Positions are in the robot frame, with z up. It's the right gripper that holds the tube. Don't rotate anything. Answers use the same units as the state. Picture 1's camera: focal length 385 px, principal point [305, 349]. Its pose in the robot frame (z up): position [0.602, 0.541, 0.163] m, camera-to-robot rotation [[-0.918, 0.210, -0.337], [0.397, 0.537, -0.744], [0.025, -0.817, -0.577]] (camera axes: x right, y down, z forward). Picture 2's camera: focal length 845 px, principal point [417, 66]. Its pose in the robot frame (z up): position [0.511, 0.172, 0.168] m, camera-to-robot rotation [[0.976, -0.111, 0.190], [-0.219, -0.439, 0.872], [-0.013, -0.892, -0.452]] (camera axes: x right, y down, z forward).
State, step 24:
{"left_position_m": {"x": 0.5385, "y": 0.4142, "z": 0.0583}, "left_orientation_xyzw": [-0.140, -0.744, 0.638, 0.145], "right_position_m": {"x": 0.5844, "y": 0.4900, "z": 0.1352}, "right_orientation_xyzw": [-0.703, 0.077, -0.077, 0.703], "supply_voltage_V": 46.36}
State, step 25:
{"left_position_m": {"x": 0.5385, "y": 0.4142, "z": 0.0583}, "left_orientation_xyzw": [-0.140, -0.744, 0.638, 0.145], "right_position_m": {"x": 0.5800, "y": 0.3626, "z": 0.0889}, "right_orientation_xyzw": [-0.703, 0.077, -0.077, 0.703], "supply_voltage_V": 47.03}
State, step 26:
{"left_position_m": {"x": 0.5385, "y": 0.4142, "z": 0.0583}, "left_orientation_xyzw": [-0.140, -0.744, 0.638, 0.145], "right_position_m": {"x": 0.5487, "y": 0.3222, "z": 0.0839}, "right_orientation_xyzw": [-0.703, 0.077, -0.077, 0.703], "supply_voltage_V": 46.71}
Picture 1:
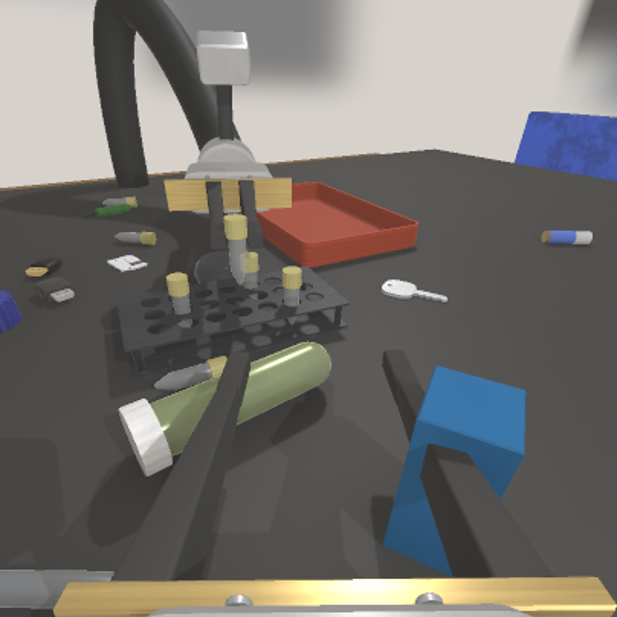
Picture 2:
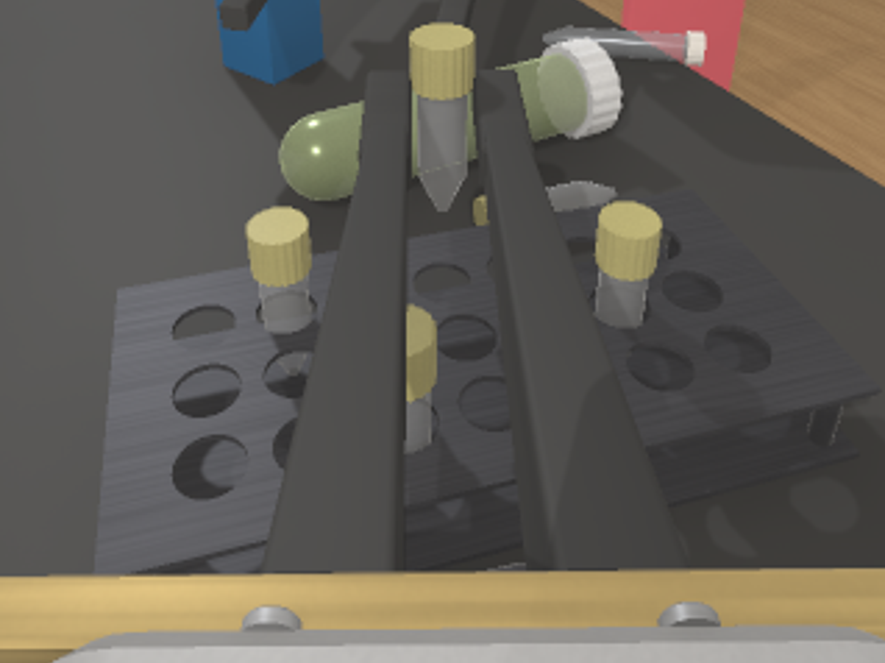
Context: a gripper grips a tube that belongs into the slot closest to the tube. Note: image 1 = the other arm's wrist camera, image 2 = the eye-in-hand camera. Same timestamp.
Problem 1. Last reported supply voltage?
46.71 V
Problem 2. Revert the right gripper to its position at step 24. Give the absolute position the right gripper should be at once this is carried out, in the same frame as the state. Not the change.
{"x": 0.5844, "y": 0.4900, "z": 0.1352}
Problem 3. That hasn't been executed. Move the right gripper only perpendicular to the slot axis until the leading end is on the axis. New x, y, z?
{"x": 0.5485, "y": 0.3214, "z": 0.0839}
